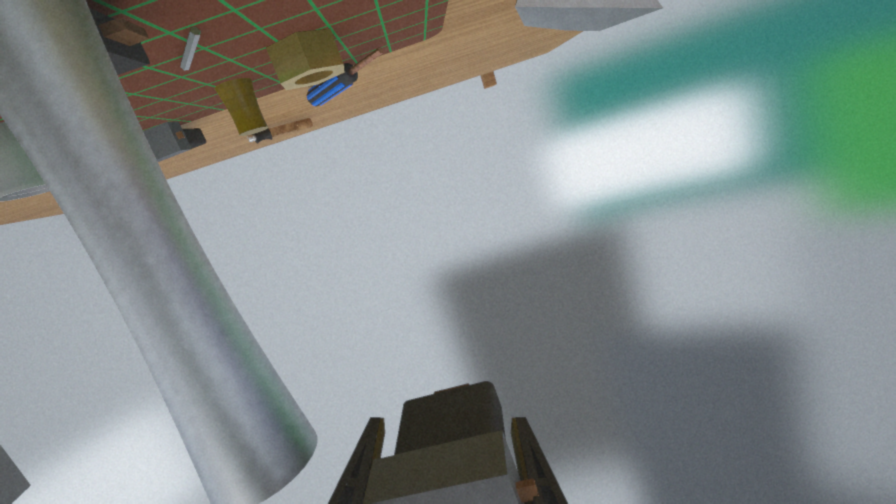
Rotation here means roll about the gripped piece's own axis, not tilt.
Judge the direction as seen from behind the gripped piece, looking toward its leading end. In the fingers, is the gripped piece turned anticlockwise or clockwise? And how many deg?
18.5 degrees anticlockwise

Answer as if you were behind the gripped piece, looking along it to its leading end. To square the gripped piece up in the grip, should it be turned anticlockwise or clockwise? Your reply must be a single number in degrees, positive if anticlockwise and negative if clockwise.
-18.5

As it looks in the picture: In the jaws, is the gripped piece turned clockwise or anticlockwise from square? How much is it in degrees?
18.5 degrees anticlockwise
